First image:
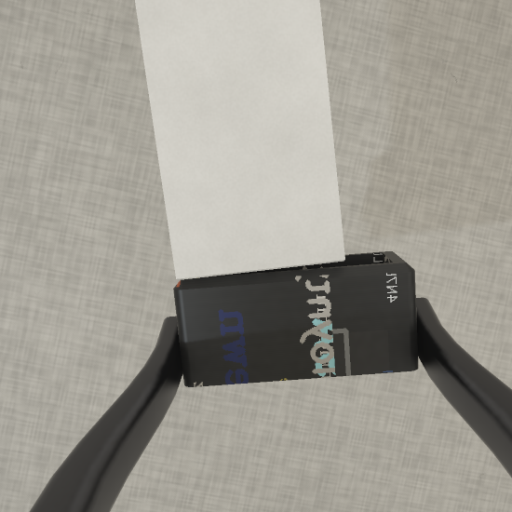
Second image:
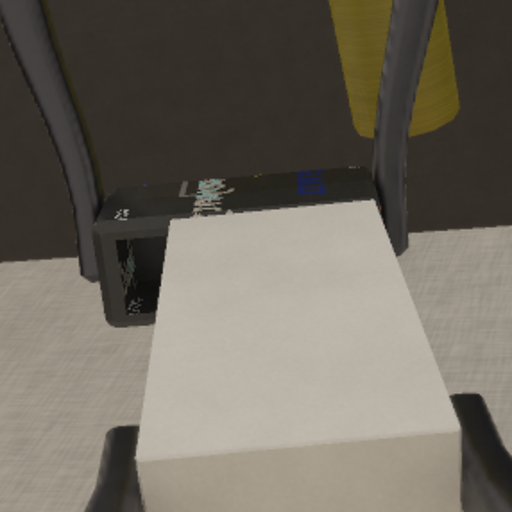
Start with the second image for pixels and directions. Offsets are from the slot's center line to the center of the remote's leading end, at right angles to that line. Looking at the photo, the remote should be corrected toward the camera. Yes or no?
No
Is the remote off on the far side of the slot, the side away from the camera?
No
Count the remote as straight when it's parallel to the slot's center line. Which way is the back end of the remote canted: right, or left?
It's canted right.
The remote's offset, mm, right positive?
11.7 mm
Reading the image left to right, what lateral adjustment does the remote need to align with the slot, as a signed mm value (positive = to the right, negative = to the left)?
-11.7 mm
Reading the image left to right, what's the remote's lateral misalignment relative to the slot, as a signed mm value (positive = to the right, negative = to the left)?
+11.7 mm
